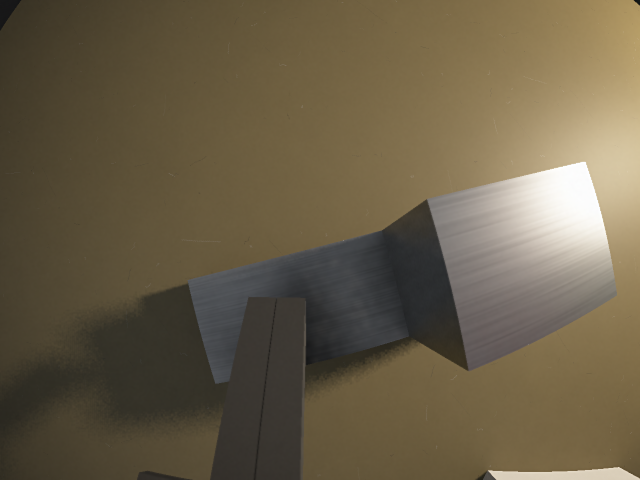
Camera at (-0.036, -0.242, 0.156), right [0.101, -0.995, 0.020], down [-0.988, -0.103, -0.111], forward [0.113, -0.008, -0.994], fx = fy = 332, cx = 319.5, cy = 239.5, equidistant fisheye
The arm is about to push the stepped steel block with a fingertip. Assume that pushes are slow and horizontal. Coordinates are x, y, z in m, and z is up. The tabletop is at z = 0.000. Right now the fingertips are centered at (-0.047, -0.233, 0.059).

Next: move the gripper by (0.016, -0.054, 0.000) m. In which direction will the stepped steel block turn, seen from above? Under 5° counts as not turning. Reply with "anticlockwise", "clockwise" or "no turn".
no turn

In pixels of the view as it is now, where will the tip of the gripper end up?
(458, 276)

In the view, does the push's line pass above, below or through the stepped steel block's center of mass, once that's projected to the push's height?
Through it

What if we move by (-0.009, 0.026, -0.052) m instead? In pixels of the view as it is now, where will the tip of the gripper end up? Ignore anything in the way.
(232, 313)

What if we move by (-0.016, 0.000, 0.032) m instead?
(256, 405)
